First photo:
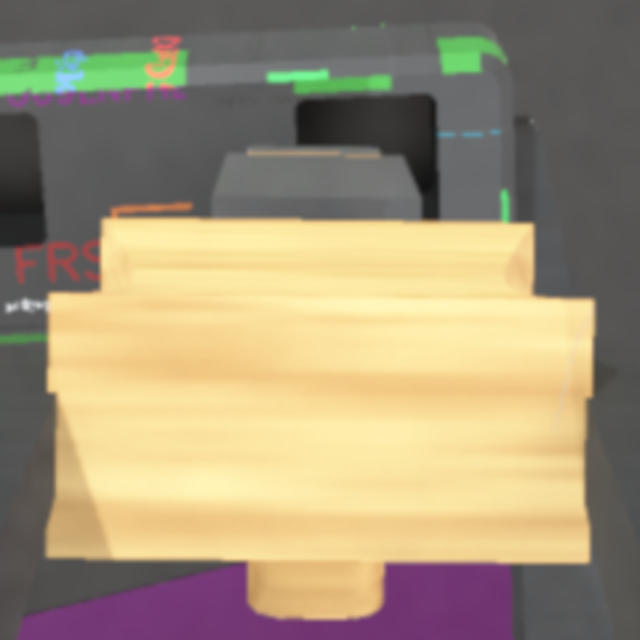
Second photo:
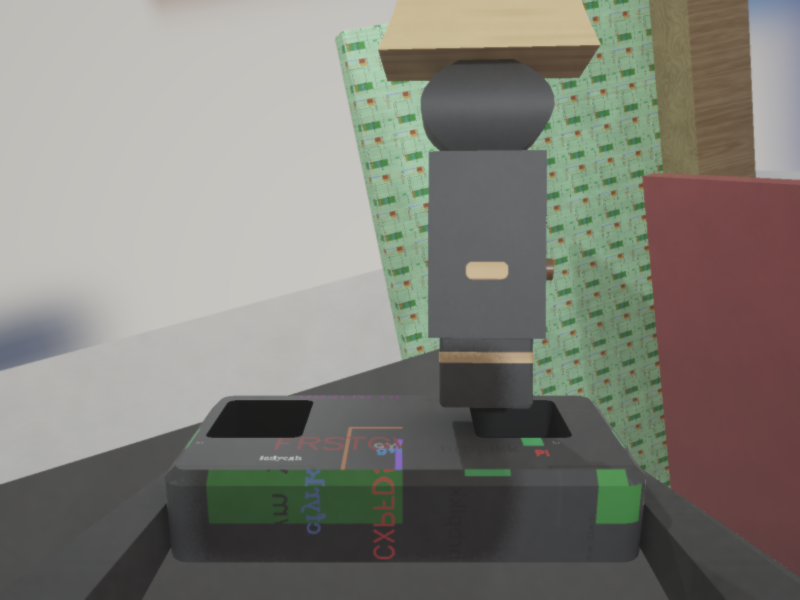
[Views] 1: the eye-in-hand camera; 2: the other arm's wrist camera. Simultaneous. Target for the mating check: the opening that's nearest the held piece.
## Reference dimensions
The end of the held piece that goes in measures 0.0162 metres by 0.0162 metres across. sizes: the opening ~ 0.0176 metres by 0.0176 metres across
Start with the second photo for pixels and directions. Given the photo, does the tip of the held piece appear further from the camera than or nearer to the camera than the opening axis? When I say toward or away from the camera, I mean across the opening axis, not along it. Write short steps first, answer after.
The second photo: tip at [483, 400], opening at [517, 417]
The first photo: tip at [313, 212], opening at [368, 163]
Let g be the gap along the axis, d the offset away from the second photo's camera, and s the offset to the right in the second photo
s ≈ -6.4 mm
In the second photo it looks 2.8 mm out along the axis: 0.92 g + 0.4 d + 0.01 s = 2.8
In the first photo it looks 5.0 mm out along the axis: 0.34 g - 0.91 d + 0.22 s = 5.0
Solving: g = 5.3 mm, d = -5.1 mm
Answer: Nearer
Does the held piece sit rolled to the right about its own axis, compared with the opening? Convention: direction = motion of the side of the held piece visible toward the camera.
No
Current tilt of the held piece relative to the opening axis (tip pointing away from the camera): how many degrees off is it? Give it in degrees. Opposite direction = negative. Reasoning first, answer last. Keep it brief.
If it were straight, the held piece would be seen about 68° from end-on
It's seen about 80° from end-on
Its rear end leans 80 - 68 = 12° further from the camera, so its tip points nearer to the camera
Answer: -12
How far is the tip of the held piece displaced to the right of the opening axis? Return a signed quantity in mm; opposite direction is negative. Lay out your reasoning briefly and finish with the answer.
Tip at [483, 400], opening at [517, 417]
Gap along the axis ≈ 5.3 mm
Pushed straight in, it lands at [482, 426]
Its miss has a component of 34.1 px to the left
Scale that way ≈ 5.32 px/mm
Offset = 34.1 / 5.32 = 6.4 mm
Answer: -6.4
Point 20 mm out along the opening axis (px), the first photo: [376, 224]
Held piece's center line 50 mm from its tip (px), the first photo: [315, 297]
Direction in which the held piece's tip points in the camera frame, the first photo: [-0.02, -0.01, 1.00]
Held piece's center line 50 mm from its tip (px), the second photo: [484, 128]
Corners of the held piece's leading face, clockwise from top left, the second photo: [442, 392], [520, 393], [530, 408], [441, 407]
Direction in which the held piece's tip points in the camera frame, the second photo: [0.00, 1.00, 0.03]
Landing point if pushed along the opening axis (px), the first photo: [312, 196]
